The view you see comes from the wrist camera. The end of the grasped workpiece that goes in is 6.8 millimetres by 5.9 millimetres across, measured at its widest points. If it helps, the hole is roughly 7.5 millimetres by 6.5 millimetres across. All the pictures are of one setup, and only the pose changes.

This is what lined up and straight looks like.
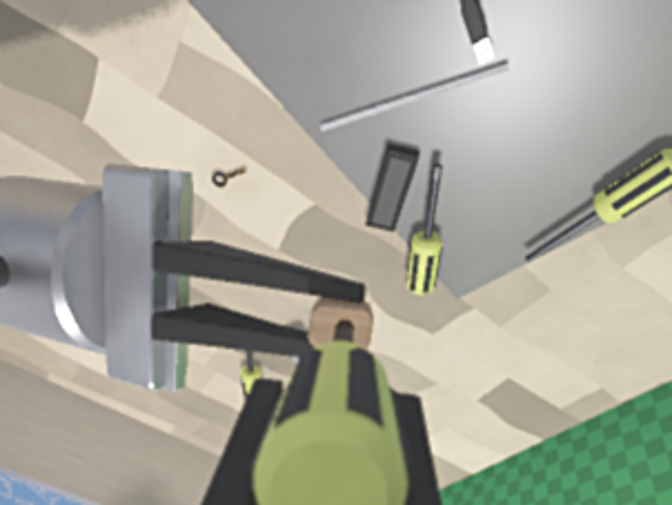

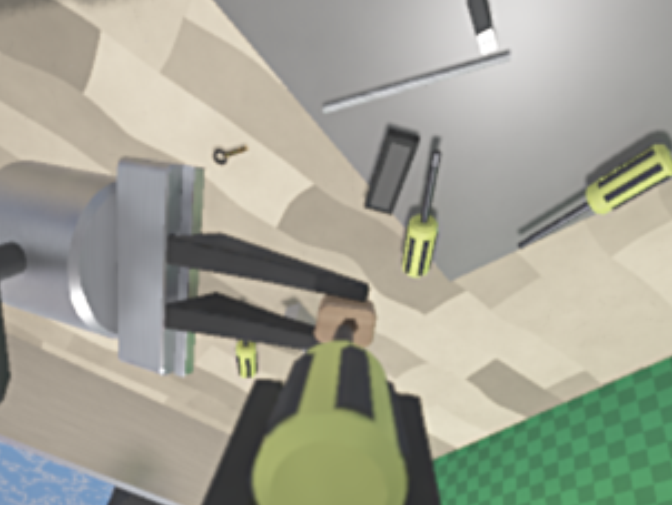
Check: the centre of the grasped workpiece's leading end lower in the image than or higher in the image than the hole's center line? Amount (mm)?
3.4 mm higher

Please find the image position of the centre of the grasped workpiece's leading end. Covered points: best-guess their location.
(343, 333)

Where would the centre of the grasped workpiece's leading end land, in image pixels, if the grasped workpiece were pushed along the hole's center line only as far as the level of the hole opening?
(344, 317)

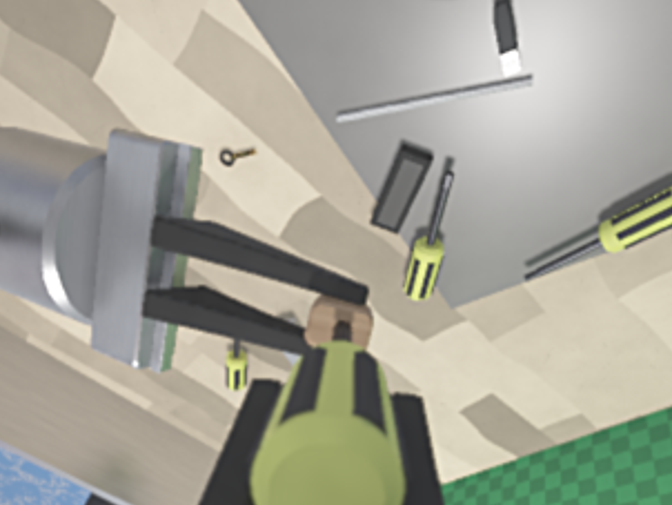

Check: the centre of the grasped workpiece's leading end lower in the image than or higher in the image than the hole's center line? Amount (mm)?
0.0 mm

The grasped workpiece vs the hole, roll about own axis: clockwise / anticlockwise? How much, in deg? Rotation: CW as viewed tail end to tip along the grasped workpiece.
0°

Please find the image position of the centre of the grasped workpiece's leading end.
(343, 331)

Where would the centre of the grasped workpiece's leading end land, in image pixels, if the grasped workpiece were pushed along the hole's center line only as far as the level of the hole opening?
(343, 330)

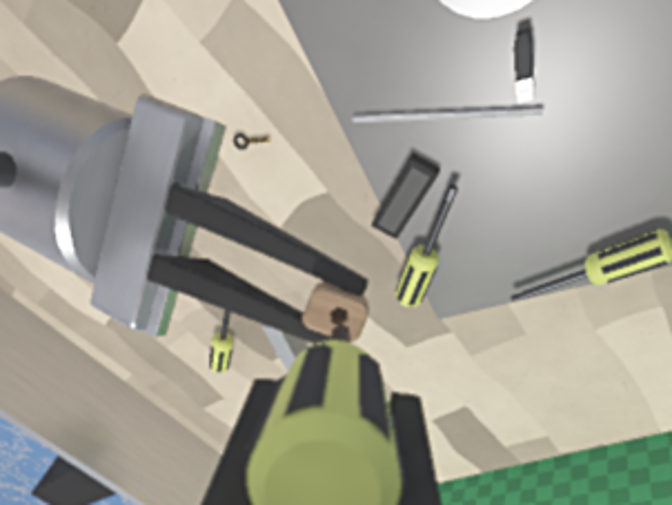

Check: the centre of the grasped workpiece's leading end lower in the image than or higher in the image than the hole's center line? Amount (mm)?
3.1 mm lower

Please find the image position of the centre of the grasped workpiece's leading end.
(341, 332)

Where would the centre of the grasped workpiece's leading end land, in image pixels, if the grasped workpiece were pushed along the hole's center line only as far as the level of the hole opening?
(342, 325)

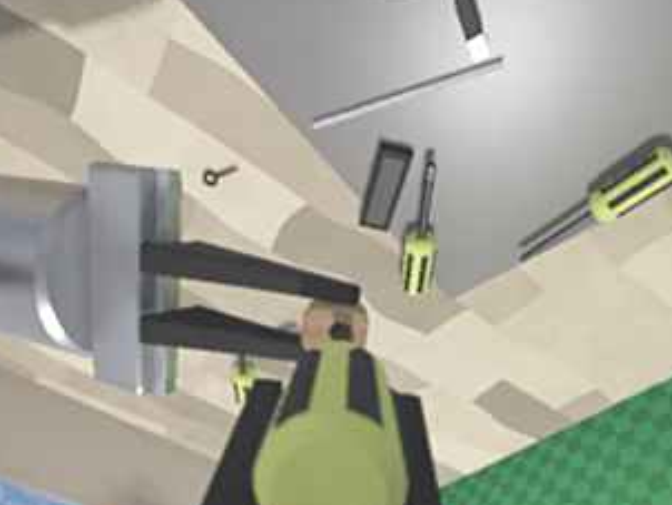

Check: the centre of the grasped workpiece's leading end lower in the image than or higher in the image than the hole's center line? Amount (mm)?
0.2 mm lower

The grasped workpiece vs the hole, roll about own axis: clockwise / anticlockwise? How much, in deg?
0°

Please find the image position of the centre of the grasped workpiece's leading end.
(344, 333)

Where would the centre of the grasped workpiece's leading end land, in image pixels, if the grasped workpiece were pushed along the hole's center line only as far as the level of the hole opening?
(344, 332)

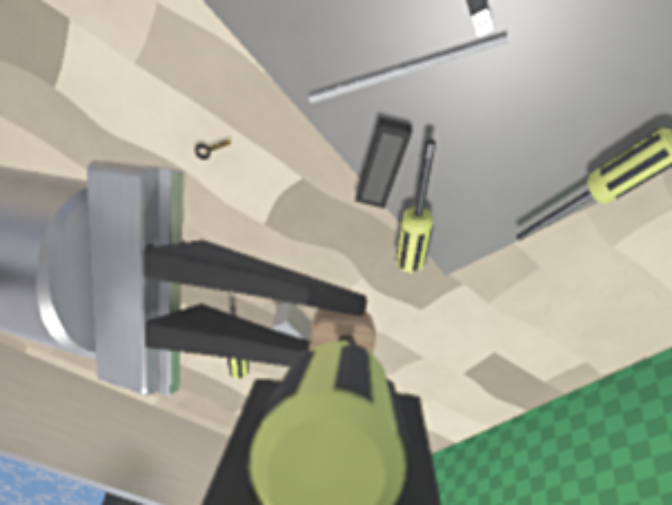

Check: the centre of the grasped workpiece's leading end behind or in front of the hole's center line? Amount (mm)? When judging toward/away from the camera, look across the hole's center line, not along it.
0.1 mm in front

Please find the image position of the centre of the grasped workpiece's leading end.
(345, 345)

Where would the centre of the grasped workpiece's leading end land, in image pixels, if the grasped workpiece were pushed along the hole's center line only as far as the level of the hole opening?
(345, 343)

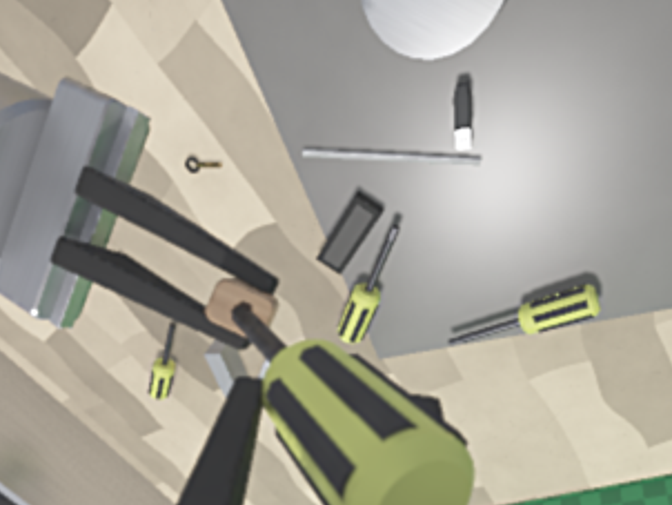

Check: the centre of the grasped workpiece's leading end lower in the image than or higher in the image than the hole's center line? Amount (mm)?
0.0 mm

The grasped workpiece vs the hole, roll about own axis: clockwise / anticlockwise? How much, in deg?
0°

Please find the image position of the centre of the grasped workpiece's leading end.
(239, 313)

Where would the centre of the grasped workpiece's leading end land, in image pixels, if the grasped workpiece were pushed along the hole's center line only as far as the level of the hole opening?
(244, 311)

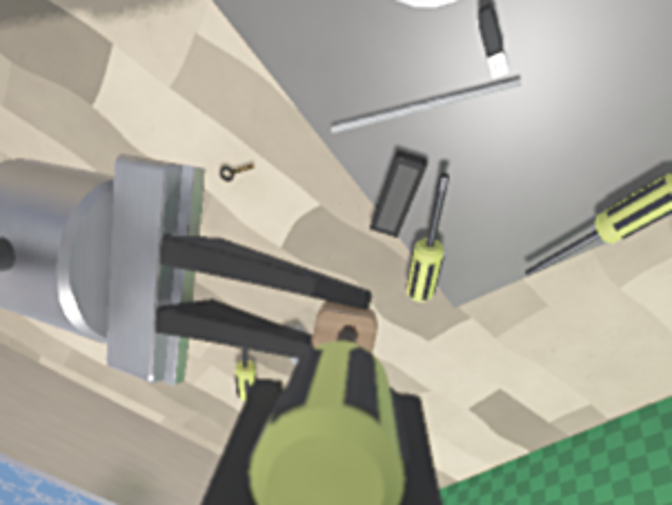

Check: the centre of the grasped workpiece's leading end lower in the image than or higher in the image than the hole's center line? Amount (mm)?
1.1 mm higher

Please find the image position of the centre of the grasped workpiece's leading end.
(347, 336)

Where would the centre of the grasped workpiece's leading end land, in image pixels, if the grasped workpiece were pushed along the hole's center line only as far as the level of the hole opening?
(347, 331)
